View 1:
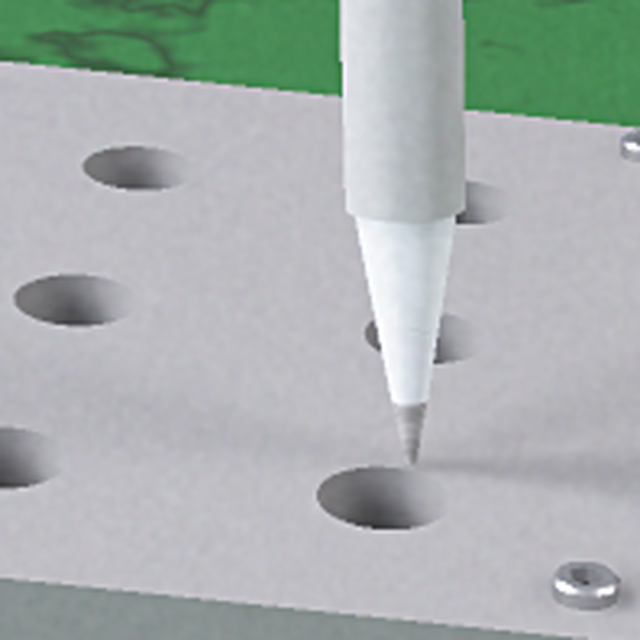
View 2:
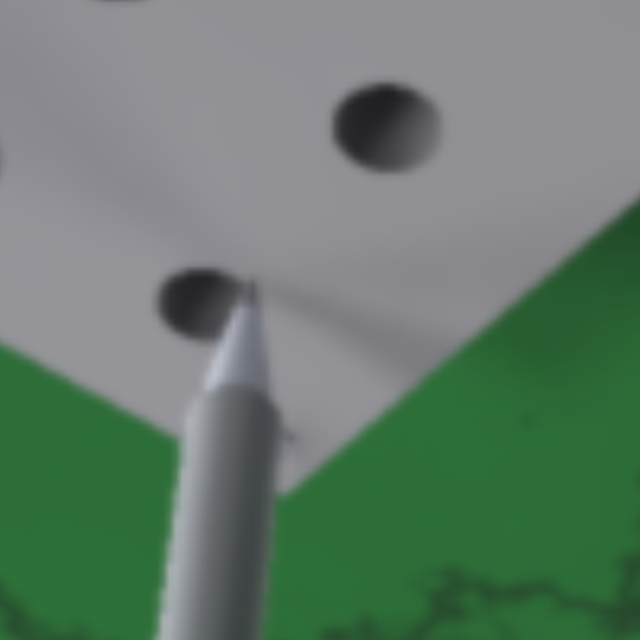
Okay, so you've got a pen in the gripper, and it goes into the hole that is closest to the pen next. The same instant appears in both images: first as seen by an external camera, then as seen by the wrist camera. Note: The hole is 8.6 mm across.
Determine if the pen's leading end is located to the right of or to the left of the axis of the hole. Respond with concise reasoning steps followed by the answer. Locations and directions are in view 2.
Leading end at [251, 282], hole at [207, 306]
Gap along the axis ≈ 0.2 mm
Pushed straight in, it lands at [252, 280]
Its miss has a component of 42.1 px right
Scale that way ≈ 12.07 px/mm
Offset = 42.1 / 12.07 = 3.5 mm
Final answer: right

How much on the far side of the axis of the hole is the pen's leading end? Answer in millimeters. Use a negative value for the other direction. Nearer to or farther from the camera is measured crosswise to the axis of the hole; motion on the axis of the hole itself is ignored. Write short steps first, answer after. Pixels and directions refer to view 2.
View 2: leading end at [251, 282], hole at [207, 306]
View 1: leading end at [411, 462], hole at [384, 497]
Let g be the gap along the axis, d the offset away from view 2's camera, and s the offset to the right in view 2
s ≈ 3.5 mm
In view 2 it looks -2.3 mm out along the axis: 0.75 g + 0.66 d - 0.01 s = -2.3
In view 1 it looks 2.4 mm out along the axis: 0.89 g - 0.42 d + 0.2 s = 2.4
Solving: g = 0.2 mm, d = -3.6 mm
Final answer: -3.6

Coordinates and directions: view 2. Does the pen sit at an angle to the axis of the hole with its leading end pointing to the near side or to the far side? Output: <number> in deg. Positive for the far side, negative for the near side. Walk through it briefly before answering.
If it were straight, the pen would be seen about 48° from end-on
It's seen about 38° from end-on
Its back end leans 48 - 38 = 10° to the near side, so its leading end points to the far side
Final answer: +10
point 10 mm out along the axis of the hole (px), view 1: [393, 356]
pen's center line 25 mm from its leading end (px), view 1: [403, 84]
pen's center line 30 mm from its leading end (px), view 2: [221, 539]
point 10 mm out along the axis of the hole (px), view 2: [196, 403]
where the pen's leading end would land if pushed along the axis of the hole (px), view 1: [410, 465]

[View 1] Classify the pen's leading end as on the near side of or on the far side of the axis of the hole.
far side

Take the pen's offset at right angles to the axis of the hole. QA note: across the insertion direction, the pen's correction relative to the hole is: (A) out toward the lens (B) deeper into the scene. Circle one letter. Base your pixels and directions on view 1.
A
